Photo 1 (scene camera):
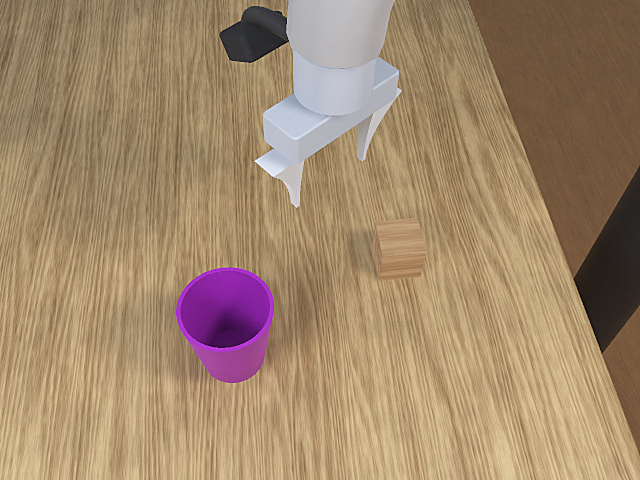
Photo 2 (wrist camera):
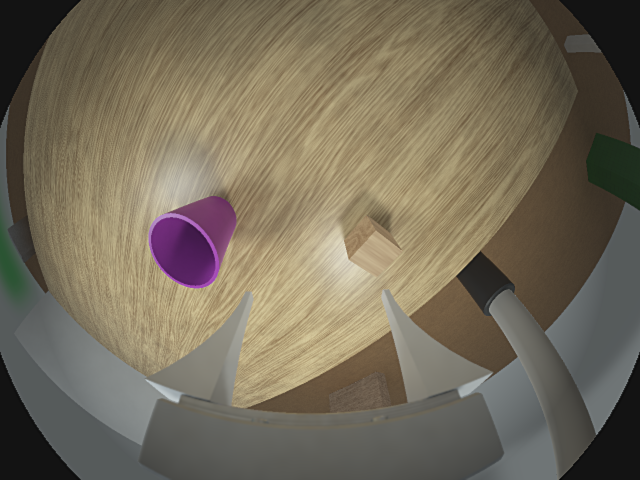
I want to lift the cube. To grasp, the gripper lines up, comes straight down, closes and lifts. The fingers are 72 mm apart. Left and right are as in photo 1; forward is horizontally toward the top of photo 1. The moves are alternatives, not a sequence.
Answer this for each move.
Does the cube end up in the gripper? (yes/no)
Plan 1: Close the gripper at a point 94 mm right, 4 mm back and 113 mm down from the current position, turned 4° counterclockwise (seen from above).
no
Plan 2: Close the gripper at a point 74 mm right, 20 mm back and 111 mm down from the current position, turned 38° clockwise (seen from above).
no
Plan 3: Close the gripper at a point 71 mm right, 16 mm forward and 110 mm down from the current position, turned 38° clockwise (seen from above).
yes
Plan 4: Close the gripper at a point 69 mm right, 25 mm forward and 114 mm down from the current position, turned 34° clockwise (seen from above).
yes
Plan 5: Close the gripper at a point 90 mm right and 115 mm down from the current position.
no
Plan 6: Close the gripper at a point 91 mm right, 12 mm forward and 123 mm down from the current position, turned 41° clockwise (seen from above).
no
